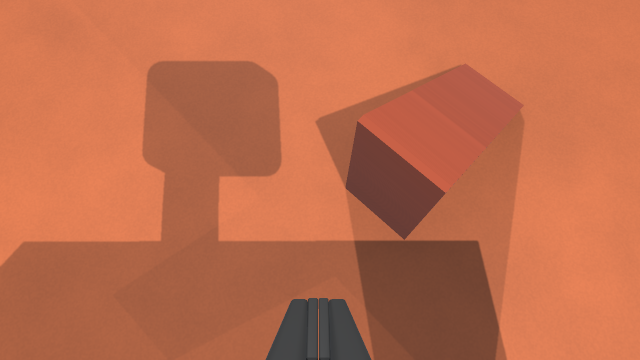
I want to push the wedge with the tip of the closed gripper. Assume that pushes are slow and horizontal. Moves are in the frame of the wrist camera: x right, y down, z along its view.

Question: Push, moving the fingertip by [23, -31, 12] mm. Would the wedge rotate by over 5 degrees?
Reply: No

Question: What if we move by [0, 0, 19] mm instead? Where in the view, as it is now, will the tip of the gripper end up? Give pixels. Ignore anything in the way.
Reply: [318, 292]

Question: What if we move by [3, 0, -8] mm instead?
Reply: [334, 328]
